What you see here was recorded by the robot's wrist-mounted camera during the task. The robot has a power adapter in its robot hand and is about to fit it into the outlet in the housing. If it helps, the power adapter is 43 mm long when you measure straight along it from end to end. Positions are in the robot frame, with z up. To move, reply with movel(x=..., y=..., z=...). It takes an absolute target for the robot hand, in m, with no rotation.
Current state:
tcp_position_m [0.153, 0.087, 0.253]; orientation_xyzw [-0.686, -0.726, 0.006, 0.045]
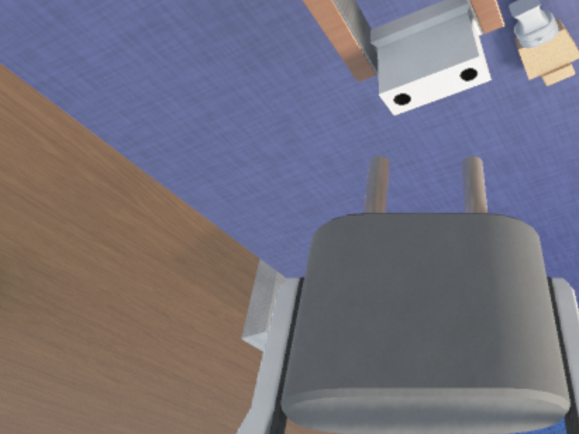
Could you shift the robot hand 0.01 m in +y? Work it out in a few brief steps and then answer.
Now at [0.153, 0.087, 0.253]
Move by [0.000, 0.010, 0.000]
x: 0.153 + 0.000 = 0.153
y: 0.087 + 0.010 = 0.097
z: 0.253 + 0.000 = 0.253
Answer: movel(x=0.153, y=0.097, z=0.253)
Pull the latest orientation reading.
[-0.686, -0.726, 0.006, 0.045]
